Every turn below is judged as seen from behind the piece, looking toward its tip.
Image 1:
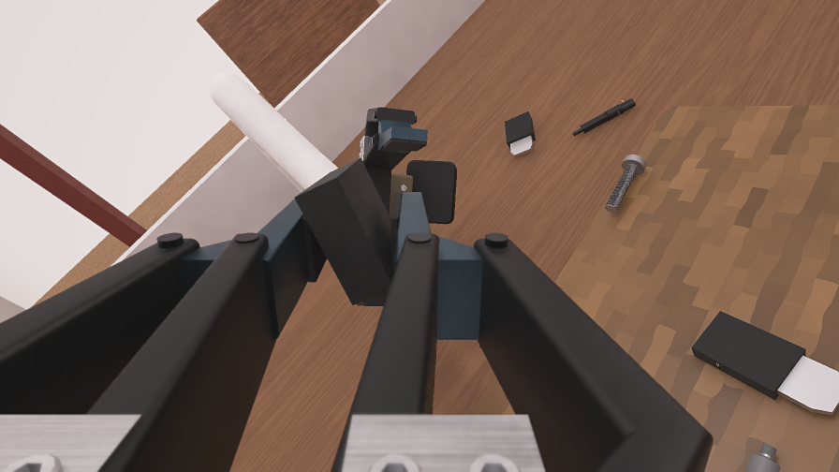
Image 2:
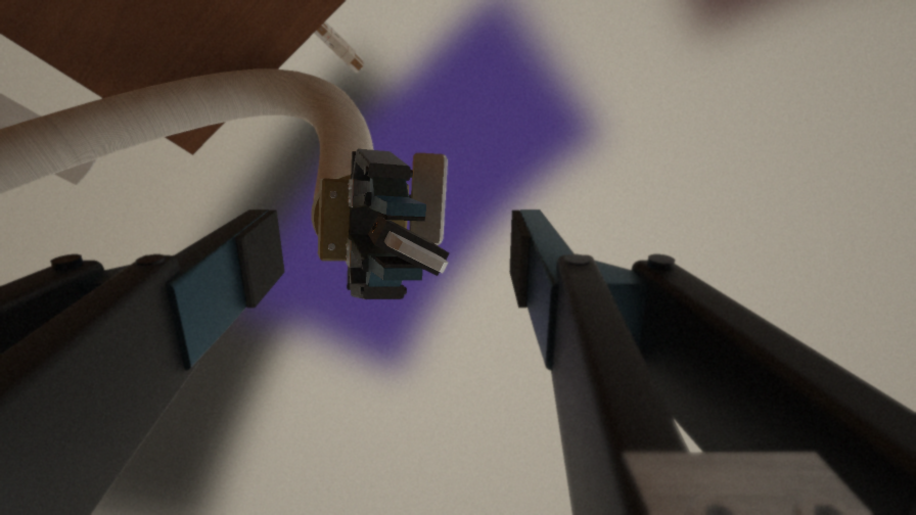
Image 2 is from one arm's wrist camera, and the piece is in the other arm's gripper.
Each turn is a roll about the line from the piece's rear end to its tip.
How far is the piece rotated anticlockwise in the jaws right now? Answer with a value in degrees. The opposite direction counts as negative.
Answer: +25
